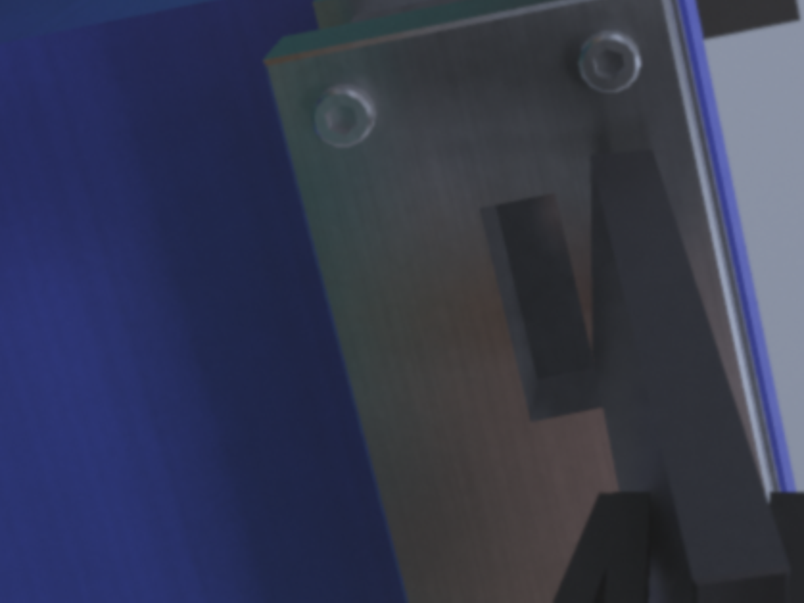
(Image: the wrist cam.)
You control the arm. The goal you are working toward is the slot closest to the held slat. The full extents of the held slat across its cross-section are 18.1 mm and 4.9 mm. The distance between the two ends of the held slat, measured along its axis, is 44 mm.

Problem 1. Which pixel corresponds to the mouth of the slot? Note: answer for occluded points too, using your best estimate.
[542, 309]

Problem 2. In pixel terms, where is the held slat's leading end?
[621, 252]

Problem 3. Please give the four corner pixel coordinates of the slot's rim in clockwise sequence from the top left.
[479, 208], [554, 192], [604, 407], [530, 422]

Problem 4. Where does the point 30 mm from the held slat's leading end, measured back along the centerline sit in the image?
[688, 519]

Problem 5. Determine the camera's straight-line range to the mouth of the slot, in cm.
12.5 cm

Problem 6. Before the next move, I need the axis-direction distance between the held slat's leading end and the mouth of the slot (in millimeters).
2.5 mm

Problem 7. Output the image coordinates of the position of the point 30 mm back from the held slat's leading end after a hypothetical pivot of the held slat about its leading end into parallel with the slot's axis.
[611, 472]

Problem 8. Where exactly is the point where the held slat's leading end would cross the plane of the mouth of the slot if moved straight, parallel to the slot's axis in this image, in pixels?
[622, 238]

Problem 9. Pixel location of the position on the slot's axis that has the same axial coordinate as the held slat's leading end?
[540, 323]

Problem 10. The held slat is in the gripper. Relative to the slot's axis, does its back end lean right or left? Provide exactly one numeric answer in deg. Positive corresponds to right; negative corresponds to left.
10

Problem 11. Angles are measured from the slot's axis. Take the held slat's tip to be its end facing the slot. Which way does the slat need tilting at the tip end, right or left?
Right

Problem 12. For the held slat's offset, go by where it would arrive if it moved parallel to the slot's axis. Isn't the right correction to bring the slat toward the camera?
No

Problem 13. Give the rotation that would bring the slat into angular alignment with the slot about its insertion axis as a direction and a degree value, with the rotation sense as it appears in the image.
anticlockwise 11 deg

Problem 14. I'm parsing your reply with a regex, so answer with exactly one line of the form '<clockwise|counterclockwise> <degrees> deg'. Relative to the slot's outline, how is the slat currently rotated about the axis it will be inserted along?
clockwise 11 deg

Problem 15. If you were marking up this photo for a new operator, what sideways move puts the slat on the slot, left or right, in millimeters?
Left, 5.9 mm

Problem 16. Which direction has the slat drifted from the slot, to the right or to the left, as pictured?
It has drifted to the right.

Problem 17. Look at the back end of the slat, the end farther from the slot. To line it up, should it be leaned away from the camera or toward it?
Toward it

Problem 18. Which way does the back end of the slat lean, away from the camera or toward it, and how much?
Away from the camera, 6 degrees.
